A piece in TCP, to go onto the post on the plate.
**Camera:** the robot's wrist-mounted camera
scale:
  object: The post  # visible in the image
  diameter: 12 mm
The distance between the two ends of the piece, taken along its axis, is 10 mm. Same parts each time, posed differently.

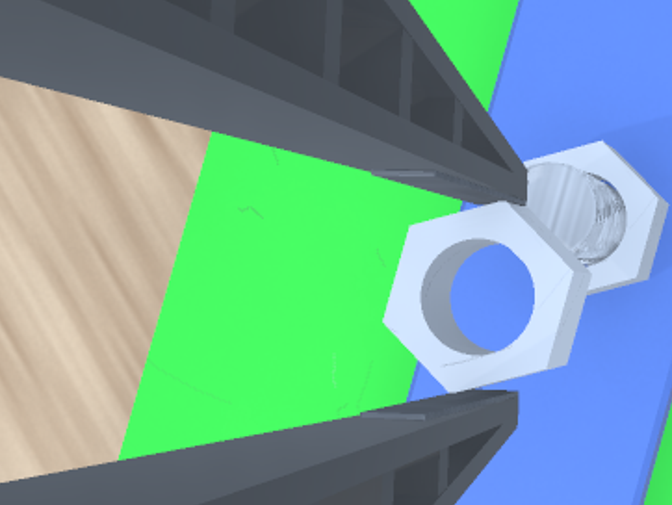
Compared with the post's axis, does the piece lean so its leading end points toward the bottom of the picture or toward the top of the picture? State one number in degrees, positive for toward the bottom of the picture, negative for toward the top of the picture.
0.0
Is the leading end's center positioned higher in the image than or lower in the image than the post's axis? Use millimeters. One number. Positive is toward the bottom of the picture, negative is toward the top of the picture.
+10.8
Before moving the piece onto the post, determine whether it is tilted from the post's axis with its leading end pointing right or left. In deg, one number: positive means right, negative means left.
0.0
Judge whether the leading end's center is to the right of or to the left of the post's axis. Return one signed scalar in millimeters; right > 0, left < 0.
-4.7

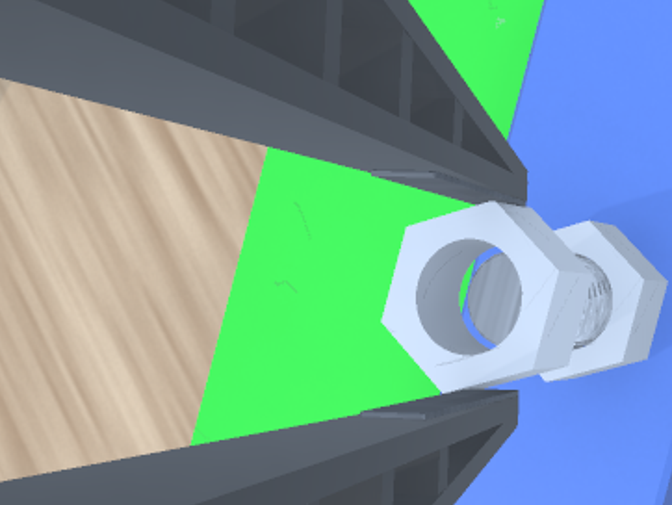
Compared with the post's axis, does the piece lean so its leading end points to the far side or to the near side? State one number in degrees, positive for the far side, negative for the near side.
+0.1
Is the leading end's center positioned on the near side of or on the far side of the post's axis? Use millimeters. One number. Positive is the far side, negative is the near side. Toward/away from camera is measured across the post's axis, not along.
+0.1
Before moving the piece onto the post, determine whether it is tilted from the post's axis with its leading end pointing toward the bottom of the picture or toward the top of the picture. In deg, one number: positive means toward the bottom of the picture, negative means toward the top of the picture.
+0.2
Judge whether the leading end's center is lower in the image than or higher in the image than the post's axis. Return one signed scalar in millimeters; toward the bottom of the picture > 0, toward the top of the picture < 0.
-0.1

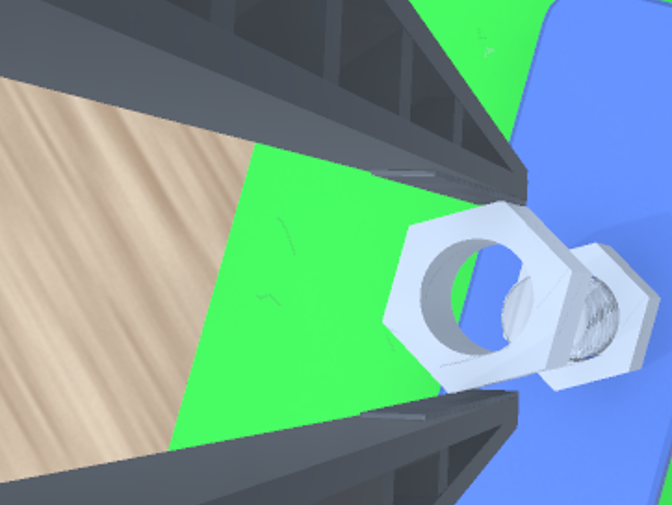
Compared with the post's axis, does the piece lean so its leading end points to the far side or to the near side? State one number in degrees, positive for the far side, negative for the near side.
0.0
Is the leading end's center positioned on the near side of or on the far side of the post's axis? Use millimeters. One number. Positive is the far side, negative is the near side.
+1.1
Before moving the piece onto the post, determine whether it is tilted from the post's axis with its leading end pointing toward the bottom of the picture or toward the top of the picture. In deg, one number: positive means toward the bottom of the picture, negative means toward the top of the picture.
0.0
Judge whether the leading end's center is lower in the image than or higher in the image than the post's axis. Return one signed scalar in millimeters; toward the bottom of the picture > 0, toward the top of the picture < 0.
-2.4

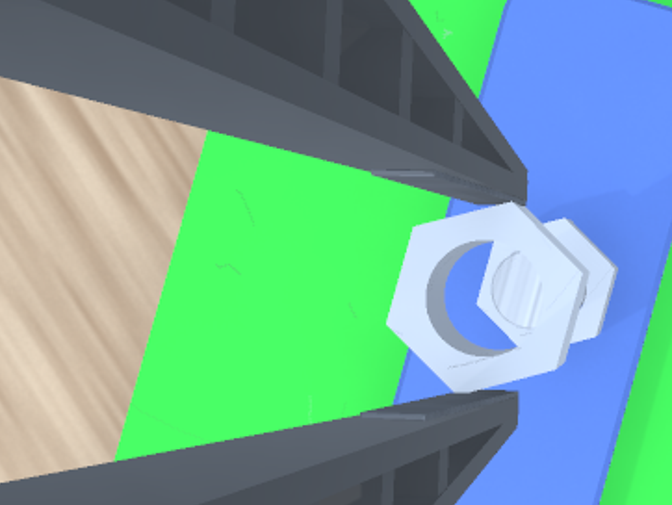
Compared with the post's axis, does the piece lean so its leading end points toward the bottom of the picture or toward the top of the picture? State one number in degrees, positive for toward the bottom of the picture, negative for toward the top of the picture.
0.0
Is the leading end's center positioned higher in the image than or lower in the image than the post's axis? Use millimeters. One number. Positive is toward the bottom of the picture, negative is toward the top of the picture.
+0.1
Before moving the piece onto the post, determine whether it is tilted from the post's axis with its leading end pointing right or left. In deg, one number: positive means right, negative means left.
+0.1
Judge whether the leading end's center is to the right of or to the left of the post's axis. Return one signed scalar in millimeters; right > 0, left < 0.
-0.1

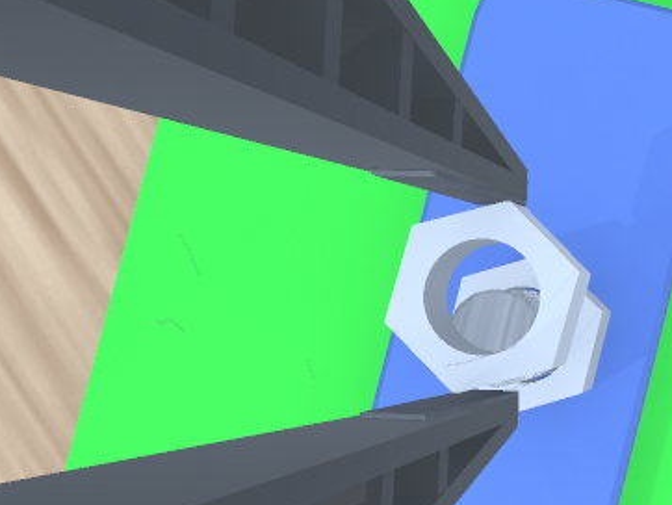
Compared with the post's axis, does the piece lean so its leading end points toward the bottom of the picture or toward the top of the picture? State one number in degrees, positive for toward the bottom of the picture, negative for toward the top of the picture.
0.0
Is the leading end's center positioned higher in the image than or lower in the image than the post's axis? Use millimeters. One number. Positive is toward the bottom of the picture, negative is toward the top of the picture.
-4.8
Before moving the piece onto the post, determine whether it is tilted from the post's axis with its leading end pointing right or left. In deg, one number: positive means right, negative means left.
0.0
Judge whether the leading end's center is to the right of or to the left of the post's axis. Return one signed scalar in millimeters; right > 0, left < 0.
+0.7

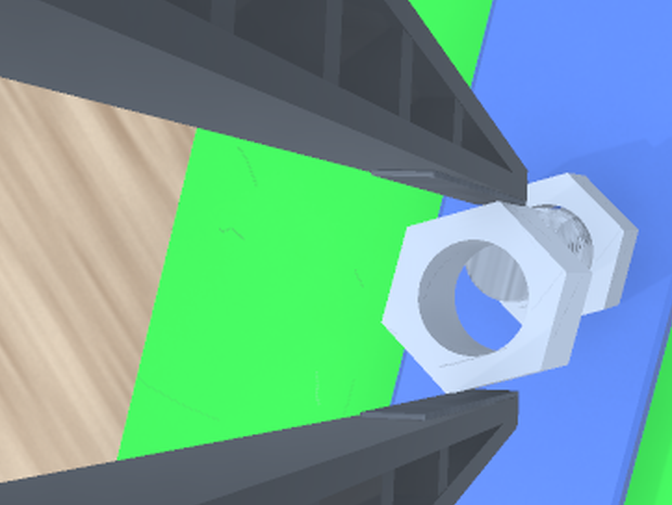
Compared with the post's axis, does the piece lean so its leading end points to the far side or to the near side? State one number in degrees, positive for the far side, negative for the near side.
-2.6
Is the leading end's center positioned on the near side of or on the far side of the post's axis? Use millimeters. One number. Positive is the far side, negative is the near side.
-0.3
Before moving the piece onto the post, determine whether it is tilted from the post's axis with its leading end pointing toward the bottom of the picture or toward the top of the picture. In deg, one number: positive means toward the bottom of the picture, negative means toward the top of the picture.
+3.4
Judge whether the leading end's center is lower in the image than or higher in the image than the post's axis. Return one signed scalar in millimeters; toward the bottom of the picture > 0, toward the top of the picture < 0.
+5.0

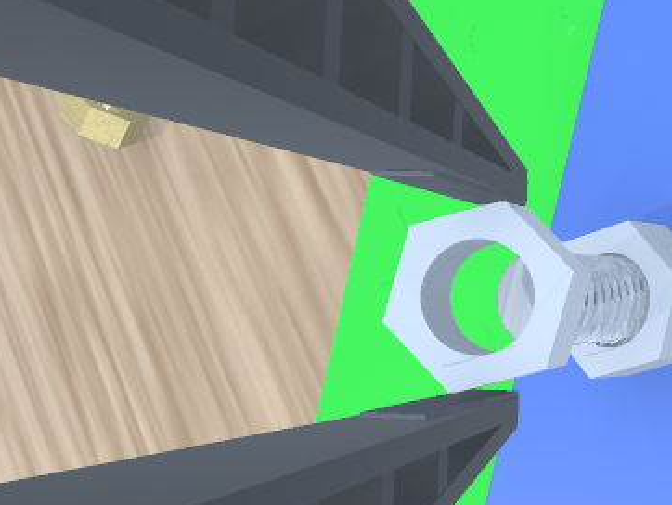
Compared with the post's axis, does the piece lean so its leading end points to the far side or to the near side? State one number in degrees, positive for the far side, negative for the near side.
+21.8
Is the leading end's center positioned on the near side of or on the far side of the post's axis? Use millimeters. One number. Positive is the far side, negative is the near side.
+0.2
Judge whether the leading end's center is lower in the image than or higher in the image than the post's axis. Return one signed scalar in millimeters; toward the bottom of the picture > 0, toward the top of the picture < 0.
0.0

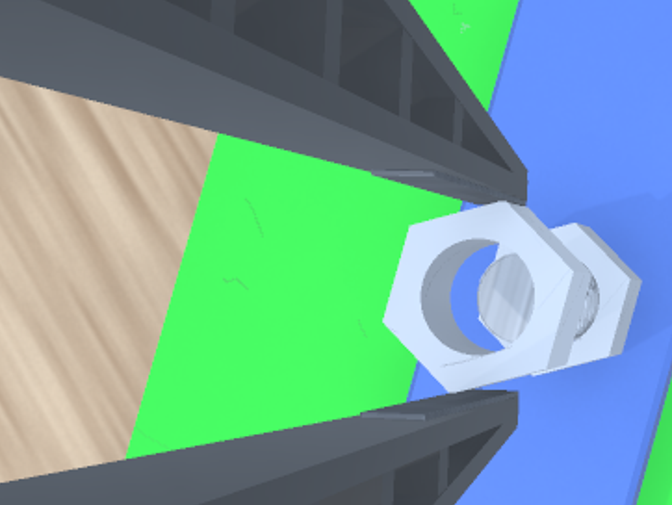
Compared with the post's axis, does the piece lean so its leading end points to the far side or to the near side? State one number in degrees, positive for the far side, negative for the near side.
0.0
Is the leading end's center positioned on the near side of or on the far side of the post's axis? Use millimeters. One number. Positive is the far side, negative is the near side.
0.0
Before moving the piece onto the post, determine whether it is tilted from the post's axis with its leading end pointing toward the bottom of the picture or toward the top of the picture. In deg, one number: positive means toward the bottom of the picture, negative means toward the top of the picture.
0.0
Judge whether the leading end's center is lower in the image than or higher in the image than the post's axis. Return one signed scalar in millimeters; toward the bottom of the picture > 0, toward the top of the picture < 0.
0.0
